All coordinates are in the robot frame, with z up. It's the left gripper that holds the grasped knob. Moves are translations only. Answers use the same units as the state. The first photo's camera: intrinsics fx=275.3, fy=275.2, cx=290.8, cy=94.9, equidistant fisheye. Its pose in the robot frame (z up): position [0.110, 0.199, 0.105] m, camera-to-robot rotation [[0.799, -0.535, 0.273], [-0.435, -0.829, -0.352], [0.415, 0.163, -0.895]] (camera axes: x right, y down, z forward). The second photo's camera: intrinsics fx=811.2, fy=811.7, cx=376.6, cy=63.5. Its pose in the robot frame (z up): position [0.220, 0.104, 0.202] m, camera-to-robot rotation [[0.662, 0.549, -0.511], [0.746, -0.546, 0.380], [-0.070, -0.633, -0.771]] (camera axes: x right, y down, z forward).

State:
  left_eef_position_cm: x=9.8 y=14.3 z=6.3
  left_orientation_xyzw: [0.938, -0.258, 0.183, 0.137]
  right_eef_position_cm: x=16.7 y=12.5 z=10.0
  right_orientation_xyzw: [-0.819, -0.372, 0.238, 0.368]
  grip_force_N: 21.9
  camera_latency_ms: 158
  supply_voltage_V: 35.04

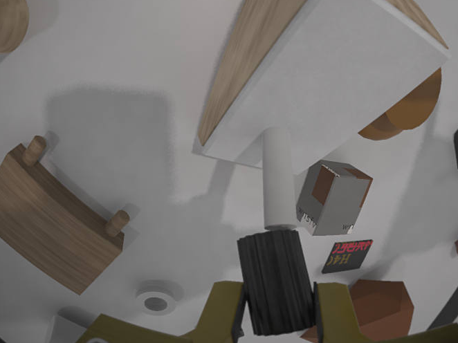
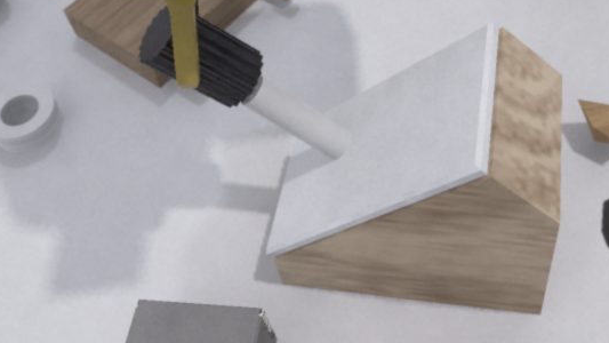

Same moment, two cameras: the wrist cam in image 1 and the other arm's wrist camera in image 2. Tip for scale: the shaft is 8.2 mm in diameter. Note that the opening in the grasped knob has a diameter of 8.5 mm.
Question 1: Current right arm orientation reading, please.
[-0.819, -0.372, 0.238, 0.368]
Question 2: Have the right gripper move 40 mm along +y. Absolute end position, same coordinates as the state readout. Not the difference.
x=16.7 y=16.5 z=10.0
